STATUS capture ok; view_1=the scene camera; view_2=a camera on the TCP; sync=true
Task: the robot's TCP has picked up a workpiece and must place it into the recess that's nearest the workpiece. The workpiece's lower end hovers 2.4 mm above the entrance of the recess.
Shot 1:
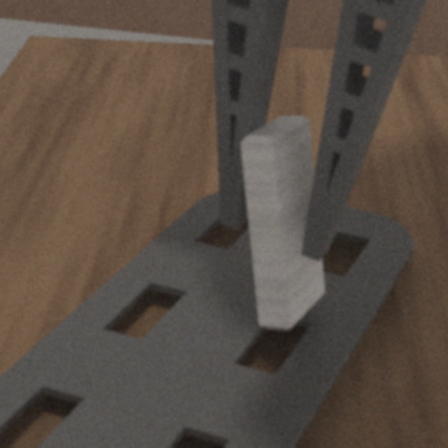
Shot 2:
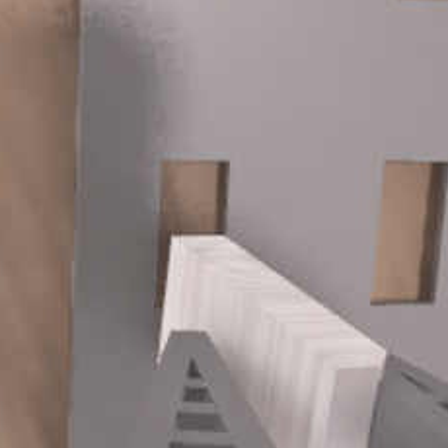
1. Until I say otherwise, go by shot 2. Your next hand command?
Swing the workpiece's rear end 10.5° left and 5.2° up in the image, pivoting on its leading end. Twist it 2.2° counterclockwise, as seen from its rear end. Shift the workpiece 0.9 mm right and 7.3 mm up in the image. Then push it straight in.
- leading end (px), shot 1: [293, 313]
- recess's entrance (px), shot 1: [274, 342]
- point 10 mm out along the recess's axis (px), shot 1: [276, 297]
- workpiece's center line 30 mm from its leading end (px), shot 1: [279, 168]
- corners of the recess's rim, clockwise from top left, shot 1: [273, 313], [312, 322], [275, 374], [233, 363]
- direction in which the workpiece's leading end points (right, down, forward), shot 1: [0.07, 0.98, 0.21]
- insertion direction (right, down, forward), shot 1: [-0.09, 0.94, 0.34]
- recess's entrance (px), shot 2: [192, 235]
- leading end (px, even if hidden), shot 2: [186, 298]
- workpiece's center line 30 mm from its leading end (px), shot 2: [303, 401]
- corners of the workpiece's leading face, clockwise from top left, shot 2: [175, 241], [211, 241], [197, 353], [162, 354]
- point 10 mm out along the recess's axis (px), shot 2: [211, 253]
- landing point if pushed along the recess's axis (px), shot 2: [182, 293]
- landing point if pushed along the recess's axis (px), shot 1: [293, 323]
